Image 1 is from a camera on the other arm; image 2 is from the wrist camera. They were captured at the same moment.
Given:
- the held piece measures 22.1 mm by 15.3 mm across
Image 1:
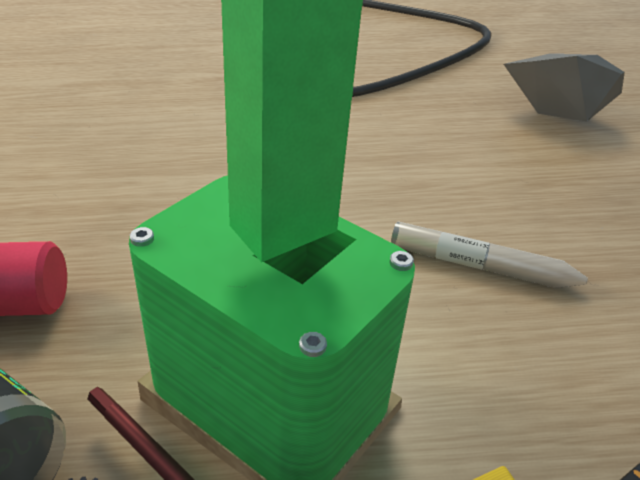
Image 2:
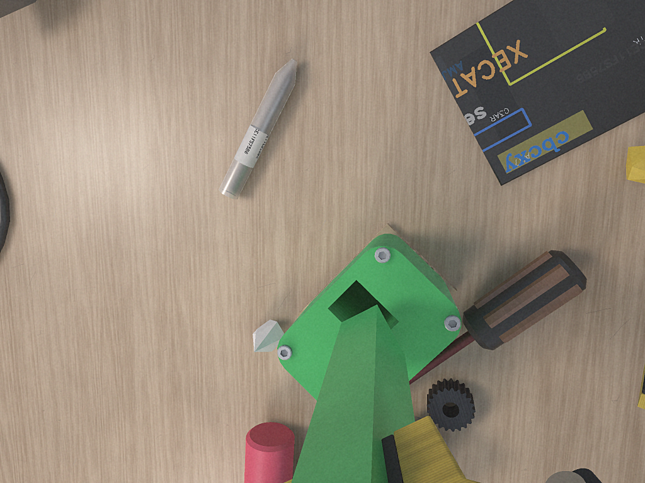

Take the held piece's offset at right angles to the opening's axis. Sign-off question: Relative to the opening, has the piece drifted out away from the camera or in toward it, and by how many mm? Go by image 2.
Out away from the camera, 5.1 mm

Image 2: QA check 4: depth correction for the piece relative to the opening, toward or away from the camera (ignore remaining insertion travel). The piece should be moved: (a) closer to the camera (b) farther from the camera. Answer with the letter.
a

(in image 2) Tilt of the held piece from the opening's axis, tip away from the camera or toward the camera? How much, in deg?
Away, 1°

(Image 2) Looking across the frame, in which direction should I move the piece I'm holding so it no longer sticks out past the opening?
To the left.

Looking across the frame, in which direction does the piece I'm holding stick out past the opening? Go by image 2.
To the right.

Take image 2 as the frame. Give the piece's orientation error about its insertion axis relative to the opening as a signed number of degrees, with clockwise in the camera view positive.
17°
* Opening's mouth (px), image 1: [305, 247]
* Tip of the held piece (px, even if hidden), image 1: [283, 231]
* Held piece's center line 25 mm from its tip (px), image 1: [286, 147]
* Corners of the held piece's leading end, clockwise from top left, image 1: [235, 229], [302, 204], [331, 233], [262, 261]
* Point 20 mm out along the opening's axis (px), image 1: [308, 185]
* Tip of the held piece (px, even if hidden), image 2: [373, 338]
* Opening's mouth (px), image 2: [363, 315]
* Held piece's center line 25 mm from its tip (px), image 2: [371, 361]
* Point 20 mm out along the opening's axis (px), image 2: [358, 329]
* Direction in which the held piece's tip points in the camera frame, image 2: [0.12, -0.10, 0.99]
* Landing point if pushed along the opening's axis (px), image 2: [374, 331]
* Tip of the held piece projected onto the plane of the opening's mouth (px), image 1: [282, 259]
